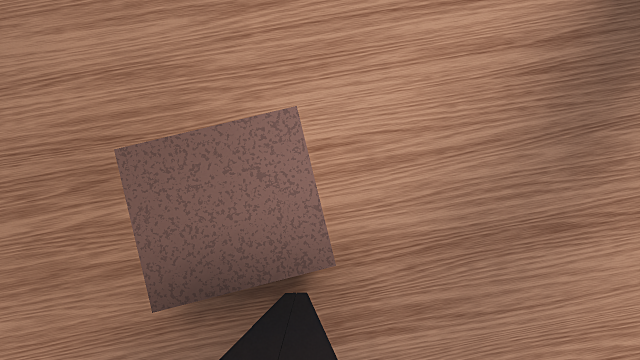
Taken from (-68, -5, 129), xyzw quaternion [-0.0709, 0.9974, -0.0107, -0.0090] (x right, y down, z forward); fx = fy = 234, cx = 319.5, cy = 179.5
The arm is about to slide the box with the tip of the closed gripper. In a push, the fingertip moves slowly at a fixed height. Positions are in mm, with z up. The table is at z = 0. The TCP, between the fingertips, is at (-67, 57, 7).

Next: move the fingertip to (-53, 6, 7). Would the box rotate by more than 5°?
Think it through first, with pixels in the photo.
The push goes from (296, 302) to (284, 200).
In the photo, it goes mostly up.
The center of mass is at (244, 202). Projected to the push's height, it's at (254, 200).
The push's line passes right of the center of mass.
Pushing up, right of the center of mass, turns it counterclockwise.
Answer: Yes.
